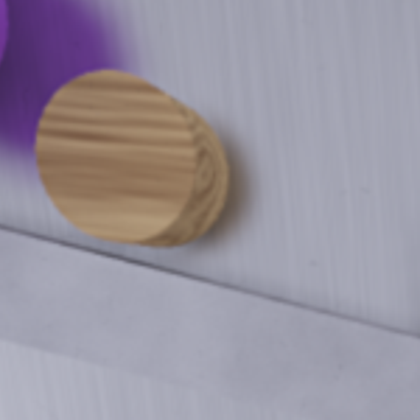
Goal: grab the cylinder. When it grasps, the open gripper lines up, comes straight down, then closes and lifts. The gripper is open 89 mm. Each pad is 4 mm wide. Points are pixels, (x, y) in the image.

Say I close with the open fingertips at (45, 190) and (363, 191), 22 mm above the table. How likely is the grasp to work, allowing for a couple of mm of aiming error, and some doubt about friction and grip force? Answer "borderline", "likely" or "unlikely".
borderline
